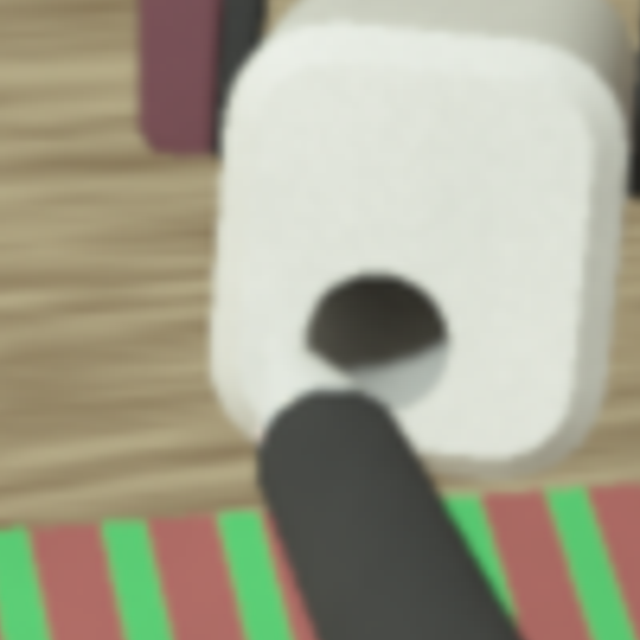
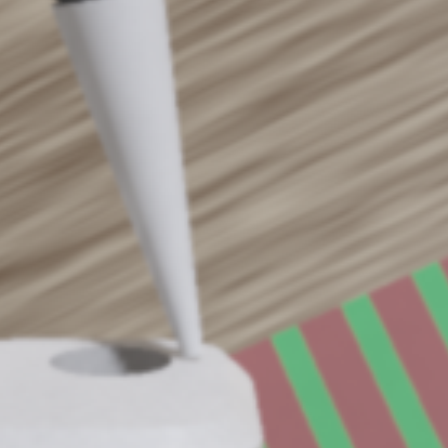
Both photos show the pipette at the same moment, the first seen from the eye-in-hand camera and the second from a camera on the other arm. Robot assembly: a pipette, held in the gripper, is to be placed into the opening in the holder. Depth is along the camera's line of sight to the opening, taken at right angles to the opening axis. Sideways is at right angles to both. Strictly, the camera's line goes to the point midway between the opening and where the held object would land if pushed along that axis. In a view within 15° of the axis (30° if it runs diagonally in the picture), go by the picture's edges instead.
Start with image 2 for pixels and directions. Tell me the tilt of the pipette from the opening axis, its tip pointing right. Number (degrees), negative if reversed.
+13.1
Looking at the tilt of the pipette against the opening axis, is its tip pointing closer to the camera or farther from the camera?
farther
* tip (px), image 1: (278, 347)
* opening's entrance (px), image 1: (377, 343)
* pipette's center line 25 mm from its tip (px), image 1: (322, 441)
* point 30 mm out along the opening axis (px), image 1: (323, 481)
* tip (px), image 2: (192, 353)
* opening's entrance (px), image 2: (110, 360)
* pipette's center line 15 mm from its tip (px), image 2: (148, 169)
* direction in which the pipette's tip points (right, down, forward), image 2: [0.23, 0.95, 0.23]
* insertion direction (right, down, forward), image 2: [0.00, 0.99, 0.17]
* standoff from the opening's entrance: 0 mm
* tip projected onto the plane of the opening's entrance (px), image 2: (192, 358)
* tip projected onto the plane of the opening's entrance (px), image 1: (278, 346)
